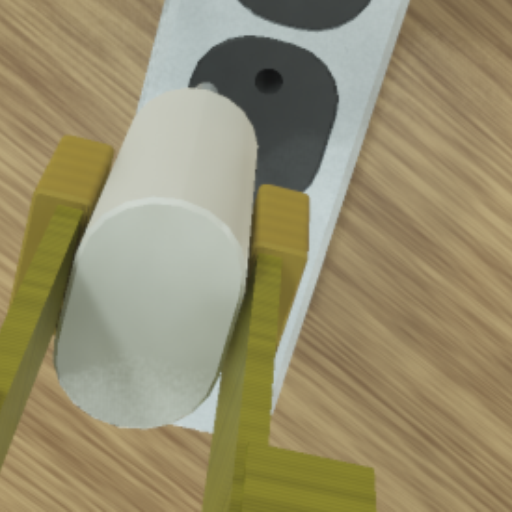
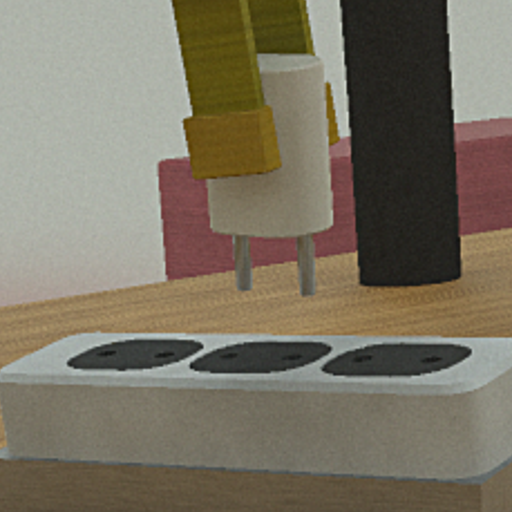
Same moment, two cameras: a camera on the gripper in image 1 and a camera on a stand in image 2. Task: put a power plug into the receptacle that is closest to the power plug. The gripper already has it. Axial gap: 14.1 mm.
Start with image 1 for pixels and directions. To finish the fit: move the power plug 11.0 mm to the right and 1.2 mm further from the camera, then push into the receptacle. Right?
Not yet. Tilt the power plug's rear end 4° further from the camera, pivoting on its tip. Then make that move, and push it straight in.
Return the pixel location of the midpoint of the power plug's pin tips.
(193, 141)
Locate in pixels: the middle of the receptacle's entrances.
(256, 124)
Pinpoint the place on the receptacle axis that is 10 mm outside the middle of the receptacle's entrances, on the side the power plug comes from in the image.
(253, 147)
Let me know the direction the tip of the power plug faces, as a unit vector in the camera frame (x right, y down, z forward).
[-0.06, -0.25, 0.97]
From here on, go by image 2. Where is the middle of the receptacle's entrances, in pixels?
(260, 356)
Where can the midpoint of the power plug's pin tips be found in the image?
(276, 292)
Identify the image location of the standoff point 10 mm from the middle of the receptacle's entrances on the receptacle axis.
(255, 319)
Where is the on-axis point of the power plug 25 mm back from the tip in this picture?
(269, 196)
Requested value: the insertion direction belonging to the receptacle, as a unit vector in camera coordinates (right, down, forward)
[0.15, 0.93, 0.33]
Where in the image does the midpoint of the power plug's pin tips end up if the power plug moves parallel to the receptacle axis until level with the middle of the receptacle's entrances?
(283, 344)
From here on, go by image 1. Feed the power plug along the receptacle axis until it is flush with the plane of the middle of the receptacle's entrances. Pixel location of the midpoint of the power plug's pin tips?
(201, 109)
